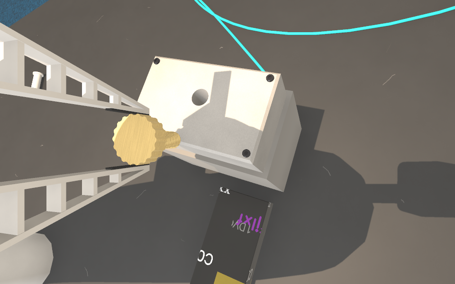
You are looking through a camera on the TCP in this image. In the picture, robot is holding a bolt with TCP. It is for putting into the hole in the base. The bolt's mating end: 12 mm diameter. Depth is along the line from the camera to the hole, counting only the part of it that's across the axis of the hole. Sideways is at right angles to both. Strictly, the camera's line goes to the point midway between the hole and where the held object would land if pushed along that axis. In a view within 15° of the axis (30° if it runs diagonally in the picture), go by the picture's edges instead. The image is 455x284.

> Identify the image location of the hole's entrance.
[200, 97]
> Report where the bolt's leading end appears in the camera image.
[173, 139]
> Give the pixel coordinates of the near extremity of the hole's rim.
[206, 101]
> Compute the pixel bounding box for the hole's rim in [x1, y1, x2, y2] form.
[191, 88, 208, 105]
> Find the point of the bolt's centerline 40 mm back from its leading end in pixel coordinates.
[138, 139]
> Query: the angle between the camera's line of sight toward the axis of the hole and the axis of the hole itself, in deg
35°
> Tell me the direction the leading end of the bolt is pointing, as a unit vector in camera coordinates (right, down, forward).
[0.32, 0.00, 0.95]
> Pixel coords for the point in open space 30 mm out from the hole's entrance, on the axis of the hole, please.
[180, 77]
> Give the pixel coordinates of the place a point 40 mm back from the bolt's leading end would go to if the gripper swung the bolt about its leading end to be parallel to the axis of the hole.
[139, 121]
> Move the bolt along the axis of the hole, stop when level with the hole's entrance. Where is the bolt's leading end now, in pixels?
[176, 141]
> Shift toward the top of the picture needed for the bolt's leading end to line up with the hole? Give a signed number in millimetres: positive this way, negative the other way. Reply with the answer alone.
35.9
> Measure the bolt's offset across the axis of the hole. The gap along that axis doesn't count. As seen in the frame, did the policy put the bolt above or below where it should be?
Below
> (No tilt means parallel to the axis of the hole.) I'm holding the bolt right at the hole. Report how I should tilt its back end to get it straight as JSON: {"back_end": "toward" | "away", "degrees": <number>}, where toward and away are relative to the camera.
{"back_end": "away", "degrees": 9}
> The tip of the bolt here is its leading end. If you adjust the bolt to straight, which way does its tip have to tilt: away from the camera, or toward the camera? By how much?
Toward the camera, 9 degrees
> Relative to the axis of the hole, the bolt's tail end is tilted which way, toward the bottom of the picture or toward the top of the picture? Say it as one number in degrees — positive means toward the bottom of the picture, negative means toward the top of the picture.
12
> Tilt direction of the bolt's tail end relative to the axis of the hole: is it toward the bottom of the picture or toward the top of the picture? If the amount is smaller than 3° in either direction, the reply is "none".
down
